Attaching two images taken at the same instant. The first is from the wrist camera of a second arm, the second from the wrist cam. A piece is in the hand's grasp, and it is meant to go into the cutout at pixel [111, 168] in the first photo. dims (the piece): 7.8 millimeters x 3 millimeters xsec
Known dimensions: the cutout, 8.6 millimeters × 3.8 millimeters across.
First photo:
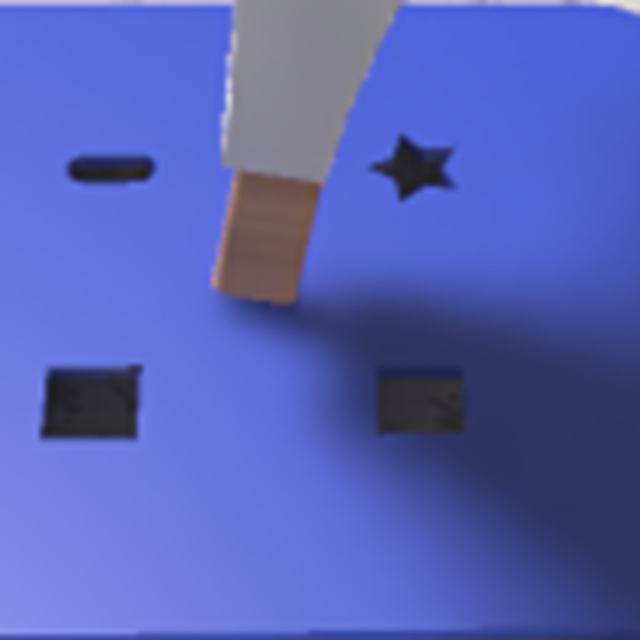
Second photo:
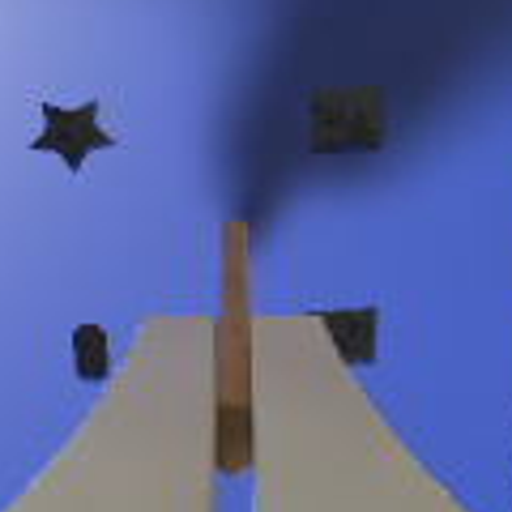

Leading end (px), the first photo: (254,290)
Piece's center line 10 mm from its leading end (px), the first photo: (272,211)
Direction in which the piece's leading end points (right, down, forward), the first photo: [-0.22, 0.74, 0.64]
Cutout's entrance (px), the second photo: (90,353)
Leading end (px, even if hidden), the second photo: (233,250)
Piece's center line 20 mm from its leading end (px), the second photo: (233,338)
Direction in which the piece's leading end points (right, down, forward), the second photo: [-0.04, -0.25, 0.97]
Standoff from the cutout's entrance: 0.0009 m
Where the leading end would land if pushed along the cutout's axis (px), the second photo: (232,245)
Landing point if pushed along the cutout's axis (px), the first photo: (254,297)
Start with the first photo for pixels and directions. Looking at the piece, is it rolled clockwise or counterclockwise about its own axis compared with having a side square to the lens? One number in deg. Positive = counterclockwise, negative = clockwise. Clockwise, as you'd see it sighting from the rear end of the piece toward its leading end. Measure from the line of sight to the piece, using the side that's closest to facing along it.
6
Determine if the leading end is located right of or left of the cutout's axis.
Right
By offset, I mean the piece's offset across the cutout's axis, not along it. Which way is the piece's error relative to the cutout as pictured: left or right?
Right
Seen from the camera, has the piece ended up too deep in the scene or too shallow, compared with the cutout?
Too shallow
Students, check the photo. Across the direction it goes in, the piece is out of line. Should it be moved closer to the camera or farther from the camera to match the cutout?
Farther
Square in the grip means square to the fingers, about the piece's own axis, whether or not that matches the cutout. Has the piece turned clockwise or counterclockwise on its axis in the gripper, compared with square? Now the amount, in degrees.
0°
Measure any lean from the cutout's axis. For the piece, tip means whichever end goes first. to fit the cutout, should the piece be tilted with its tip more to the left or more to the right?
right
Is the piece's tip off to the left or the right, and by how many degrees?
The left, 11°
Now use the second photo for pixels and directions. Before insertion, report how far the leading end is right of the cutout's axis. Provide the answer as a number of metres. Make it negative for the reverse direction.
0.0164
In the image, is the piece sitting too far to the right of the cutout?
Yes
